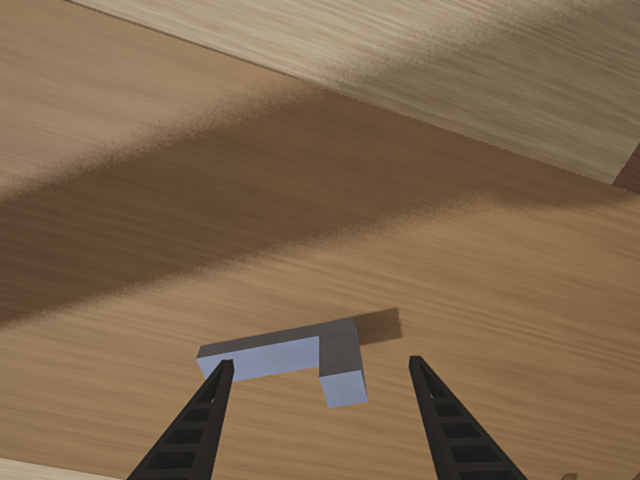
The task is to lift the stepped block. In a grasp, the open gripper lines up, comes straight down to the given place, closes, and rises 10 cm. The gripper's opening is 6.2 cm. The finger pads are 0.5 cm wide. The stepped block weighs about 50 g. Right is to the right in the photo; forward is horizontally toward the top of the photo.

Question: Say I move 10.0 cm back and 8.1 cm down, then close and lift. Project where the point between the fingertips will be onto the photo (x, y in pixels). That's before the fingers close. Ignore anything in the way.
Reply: [319, 391]

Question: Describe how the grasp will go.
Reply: The fingers miss it, and close on air.
